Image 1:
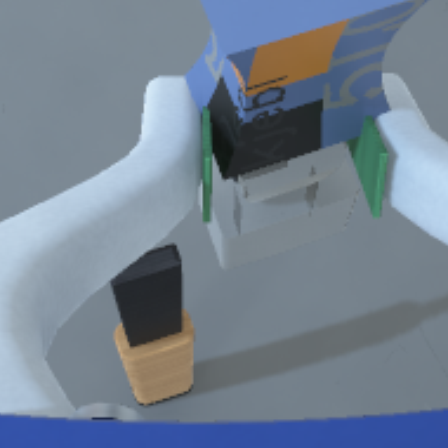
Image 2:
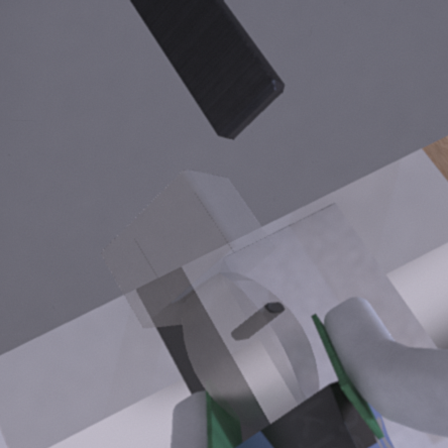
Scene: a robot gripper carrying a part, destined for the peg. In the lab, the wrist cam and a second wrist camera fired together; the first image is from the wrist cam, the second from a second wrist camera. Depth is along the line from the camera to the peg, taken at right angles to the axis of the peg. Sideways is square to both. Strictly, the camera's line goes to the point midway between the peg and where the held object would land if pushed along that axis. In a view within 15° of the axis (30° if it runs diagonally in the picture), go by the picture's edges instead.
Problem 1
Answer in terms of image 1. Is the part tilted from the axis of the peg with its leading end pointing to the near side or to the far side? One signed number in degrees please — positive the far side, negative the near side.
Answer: -1
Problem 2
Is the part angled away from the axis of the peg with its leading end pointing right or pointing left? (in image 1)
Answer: right
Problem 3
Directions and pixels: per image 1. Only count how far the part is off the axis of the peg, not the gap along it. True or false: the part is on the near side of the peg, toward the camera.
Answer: False
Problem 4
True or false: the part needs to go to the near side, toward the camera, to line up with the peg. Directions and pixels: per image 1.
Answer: True
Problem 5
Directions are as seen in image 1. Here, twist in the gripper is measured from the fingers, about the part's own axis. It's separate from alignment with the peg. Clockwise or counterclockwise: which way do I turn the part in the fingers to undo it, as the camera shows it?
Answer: clockwise
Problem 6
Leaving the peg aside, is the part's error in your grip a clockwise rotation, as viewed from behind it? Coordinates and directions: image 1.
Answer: No
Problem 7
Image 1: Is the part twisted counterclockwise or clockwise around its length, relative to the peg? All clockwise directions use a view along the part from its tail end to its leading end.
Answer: clockwise
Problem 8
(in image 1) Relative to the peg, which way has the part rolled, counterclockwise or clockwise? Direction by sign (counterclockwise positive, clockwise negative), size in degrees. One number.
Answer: -2
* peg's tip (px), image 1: (143, 262)
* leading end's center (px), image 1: (272, 216)
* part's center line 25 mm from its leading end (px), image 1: (282, 151)
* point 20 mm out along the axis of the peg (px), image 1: (137, 220)
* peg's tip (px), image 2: (254, 115)
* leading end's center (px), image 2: (163, 215)
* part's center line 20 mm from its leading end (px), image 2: (223, 309)
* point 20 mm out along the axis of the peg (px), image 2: (322, 215)
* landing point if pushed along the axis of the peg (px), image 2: (159, 207)
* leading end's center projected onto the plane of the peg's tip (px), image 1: (271, 219)
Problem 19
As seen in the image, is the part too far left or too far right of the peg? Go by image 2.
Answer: Too far left
